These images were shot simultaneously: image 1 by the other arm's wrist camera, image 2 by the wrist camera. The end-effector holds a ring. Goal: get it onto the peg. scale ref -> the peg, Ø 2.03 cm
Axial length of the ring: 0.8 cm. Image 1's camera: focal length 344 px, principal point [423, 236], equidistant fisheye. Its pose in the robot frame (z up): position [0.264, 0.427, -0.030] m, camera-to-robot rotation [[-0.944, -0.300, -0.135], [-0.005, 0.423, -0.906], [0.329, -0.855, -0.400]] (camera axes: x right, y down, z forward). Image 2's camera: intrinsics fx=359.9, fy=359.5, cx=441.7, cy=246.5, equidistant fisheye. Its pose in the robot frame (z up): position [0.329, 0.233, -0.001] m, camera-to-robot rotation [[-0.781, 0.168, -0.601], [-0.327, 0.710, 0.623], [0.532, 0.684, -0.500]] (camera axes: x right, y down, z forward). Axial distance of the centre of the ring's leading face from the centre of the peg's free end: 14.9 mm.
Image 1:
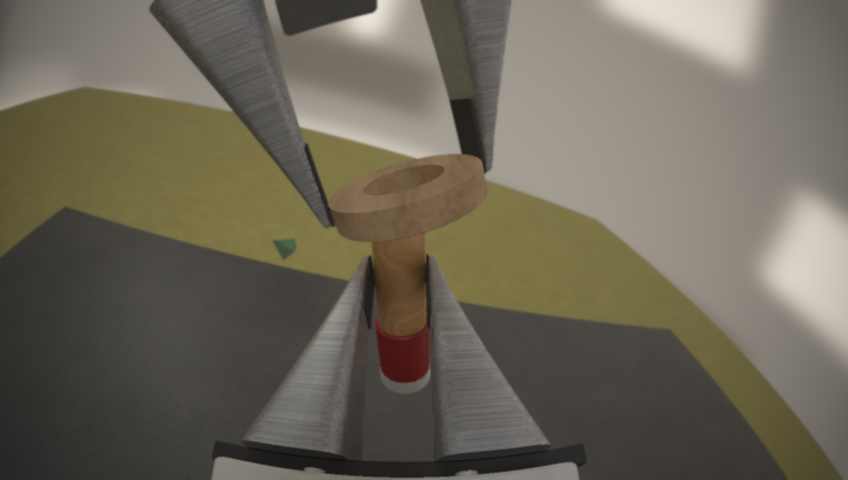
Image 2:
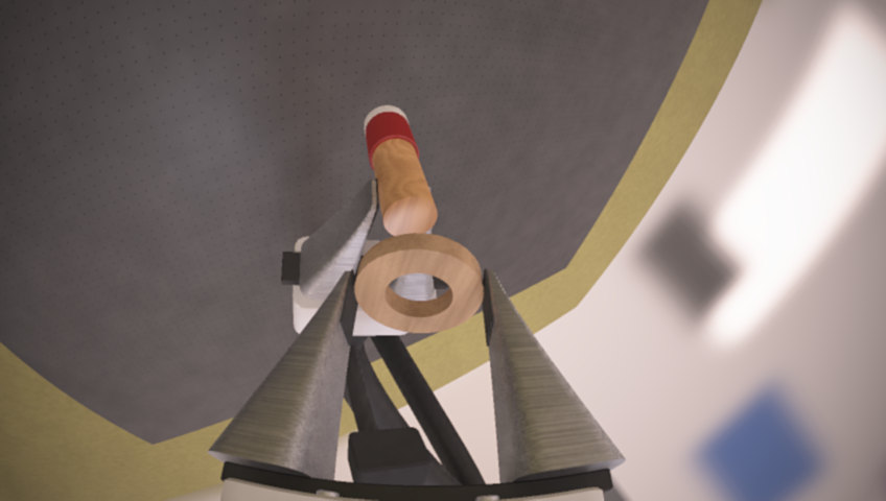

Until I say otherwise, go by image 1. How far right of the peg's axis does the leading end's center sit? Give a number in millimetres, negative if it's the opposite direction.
4

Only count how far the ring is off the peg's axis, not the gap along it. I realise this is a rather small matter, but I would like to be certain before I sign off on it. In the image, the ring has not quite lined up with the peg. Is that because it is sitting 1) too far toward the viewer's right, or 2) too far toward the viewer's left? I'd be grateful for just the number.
1

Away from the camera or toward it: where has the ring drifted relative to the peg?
Toward it

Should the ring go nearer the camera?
No
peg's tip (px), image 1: [397, 227]
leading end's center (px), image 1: [410, 204]
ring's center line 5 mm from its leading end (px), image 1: [406, 189]
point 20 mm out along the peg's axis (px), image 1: [396, 174]
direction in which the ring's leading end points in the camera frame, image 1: [0.24, 0.88, 0.42]
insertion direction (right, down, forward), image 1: [0.01, 0.91, 0.42]
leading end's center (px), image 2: [419, 279]
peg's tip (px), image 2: [410, 218]
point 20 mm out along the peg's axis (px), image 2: [421, 257]
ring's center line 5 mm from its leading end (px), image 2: [419, 289]
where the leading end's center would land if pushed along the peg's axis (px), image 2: [412, 252]
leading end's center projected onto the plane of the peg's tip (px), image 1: [411, 248]

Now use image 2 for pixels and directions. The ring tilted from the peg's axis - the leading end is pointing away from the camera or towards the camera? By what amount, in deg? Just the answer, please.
6° away

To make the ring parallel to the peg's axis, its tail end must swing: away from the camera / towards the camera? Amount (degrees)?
6° away
